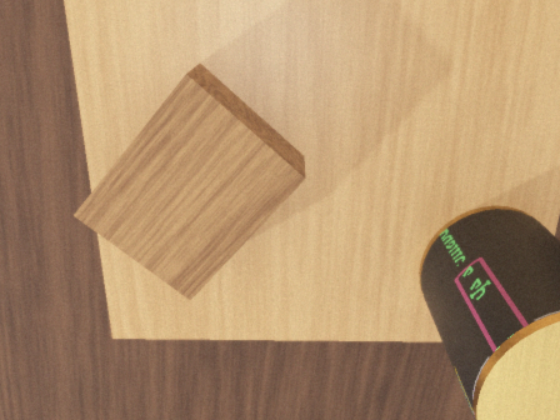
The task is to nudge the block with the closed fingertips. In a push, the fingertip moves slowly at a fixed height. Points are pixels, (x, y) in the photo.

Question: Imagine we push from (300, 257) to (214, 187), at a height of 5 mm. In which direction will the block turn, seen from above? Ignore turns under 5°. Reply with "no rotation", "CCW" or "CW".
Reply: no rotation

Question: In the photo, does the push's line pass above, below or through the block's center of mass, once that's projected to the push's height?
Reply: Through it

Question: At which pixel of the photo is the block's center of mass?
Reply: (195, 184)

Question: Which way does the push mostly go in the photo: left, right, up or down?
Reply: left
